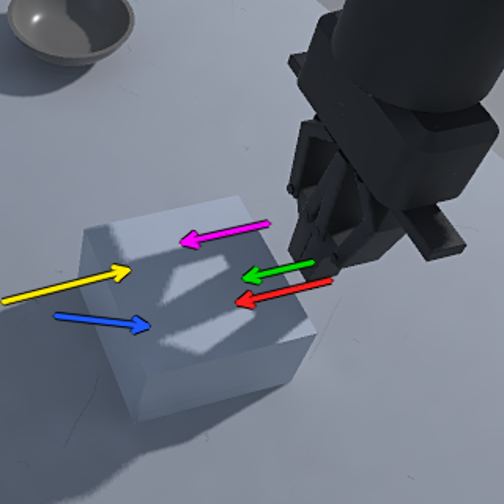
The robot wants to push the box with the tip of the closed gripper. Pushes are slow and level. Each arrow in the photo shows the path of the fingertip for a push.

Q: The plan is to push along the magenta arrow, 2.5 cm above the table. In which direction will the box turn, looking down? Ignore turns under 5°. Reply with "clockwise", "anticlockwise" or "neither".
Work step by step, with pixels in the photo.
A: The push goes from (267, 223) to (183, 242).
In the photo, it goes mostly left.
The center of mass is at (187, 305). Projected to the push's height, it's at (189, 301).
The push's line passes above the center of mass.
Pushing left, above the center of mass, turns it counterclockwise.
Answer: anticlockwise
